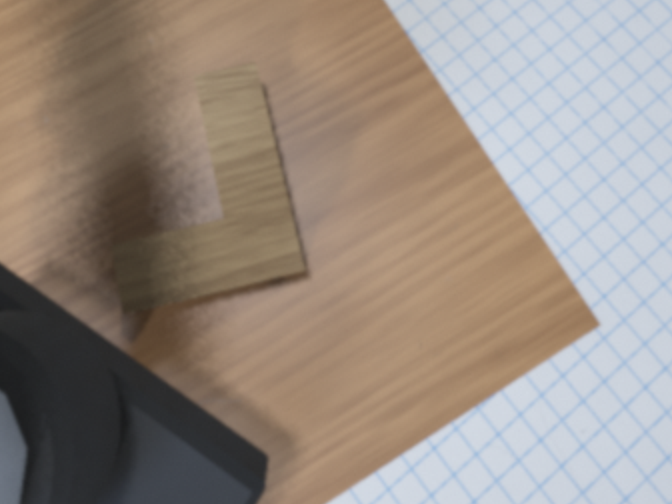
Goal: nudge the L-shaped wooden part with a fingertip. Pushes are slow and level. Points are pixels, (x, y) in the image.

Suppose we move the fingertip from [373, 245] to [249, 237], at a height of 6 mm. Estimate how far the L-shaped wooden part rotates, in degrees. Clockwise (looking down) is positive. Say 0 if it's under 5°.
25
